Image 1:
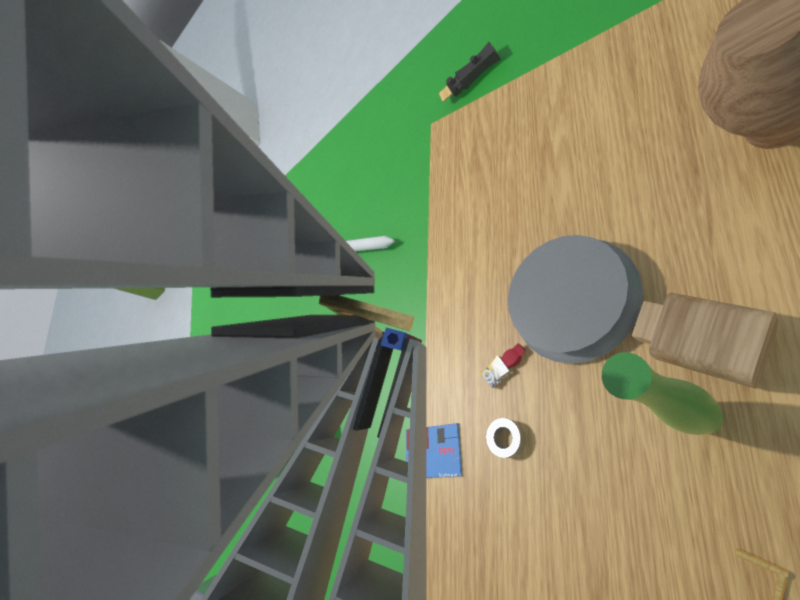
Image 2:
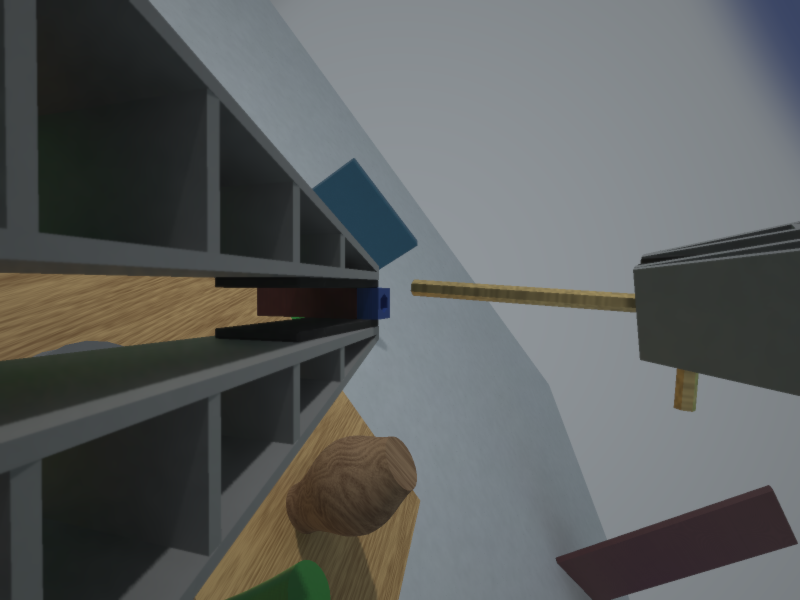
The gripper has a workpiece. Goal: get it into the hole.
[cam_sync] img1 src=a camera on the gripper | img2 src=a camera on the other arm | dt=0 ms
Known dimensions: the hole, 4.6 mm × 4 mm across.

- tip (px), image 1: (377, 334)
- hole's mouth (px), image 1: (392, 338)
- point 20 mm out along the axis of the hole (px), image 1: (377, 333)
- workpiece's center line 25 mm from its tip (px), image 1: (360, 322)
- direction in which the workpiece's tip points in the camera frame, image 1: [0.15, 0.22, 0.96]
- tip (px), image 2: (412, 287)
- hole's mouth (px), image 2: (384, 303)
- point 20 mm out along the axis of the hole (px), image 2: (467, 304)
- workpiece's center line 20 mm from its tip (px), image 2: (501, 293)
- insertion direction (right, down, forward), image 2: [-0.93, -0.01, 0.38]
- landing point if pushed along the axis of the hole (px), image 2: (384, 287)
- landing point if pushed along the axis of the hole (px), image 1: (383, 336)
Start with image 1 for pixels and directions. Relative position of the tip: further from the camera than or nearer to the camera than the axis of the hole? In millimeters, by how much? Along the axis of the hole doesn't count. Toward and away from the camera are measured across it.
further, 4 mm
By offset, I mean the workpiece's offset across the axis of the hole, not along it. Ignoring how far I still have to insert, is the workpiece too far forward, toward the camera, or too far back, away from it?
It's too far back.
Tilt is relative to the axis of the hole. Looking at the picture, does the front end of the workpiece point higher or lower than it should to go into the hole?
lower
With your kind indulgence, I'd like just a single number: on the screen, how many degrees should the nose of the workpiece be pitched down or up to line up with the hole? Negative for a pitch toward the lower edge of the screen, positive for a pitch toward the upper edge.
+4°
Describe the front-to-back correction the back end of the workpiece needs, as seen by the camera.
Leaning away from the camera
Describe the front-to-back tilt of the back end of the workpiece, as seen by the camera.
Leaning toward the camera
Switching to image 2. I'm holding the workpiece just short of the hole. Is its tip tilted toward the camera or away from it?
Toward the camera.
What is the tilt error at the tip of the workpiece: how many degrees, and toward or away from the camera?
4° toward the camera
